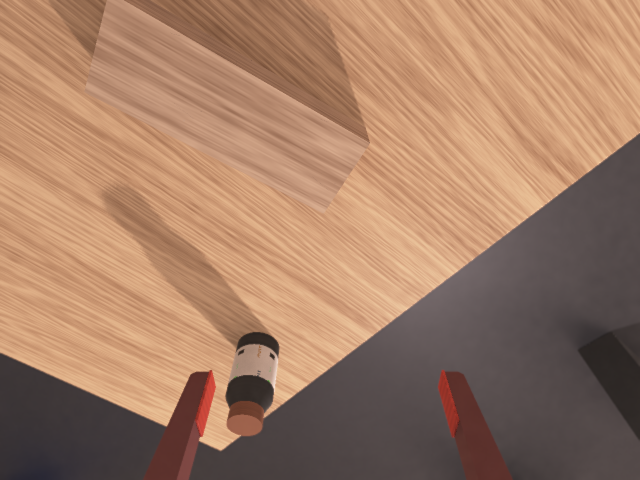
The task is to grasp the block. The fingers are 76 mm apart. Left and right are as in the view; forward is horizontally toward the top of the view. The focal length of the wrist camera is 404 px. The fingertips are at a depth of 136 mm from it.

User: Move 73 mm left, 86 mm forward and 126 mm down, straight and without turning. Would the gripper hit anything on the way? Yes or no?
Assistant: No
